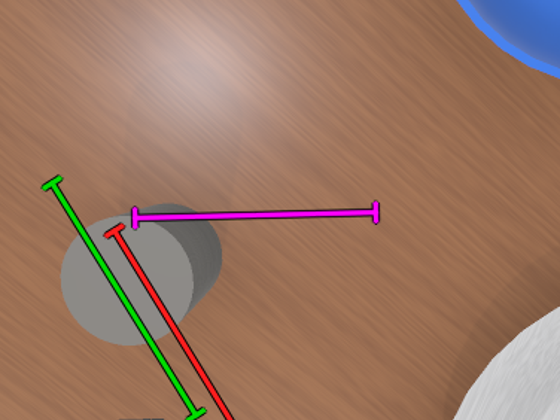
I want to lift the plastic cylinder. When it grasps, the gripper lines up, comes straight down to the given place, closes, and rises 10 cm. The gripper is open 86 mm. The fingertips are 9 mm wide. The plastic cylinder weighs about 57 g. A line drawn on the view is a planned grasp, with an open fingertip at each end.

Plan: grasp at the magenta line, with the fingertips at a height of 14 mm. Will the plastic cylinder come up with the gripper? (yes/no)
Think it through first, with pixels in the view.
Open fingertips: [135, 217] and [375, 212]
Way in: a finger hits the plastic cylinder at [96, 222].
Answer: no
